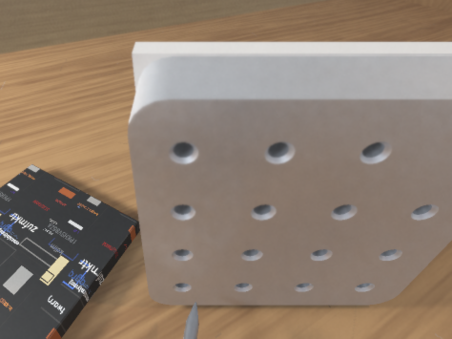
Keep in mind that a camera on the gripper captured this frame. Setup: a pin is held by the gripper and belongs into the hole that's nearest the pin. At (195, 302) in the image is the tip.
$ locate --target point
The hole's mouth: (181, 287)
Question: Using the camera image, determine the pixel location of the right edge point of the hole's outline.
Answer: (188, 287)
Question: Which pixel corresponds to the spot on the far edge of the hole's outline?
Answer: (182, 290)
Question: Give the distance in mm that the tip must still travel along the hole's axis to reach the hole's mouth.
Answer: 6.6 mm
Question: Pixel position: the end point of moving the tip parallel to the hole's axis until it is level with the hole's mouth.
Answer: (195, 284)
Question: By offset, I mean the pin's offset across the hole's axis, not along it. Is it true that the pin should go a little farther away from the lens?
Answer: Yes
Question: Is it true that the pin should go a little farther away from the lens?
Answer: Yes
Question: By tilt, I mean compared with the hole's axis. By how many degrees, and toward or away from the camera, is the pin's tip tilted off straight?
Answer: 9 degrees, away from the camera.
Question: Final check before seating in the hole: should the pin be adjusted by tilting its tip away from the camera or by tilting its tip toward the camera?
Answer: It should be adjusted by tilting its tip 9° toward the camera.
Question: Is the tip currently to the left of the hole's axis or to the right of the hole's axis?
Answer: Right
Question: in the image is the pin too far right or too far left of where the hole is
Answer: too far right
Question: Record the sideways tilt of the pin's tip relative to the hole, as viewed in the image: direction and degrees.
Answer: Right, 12°
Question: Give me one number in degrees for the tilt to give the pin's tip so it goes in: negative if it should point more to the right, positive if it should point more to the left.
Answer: +12°
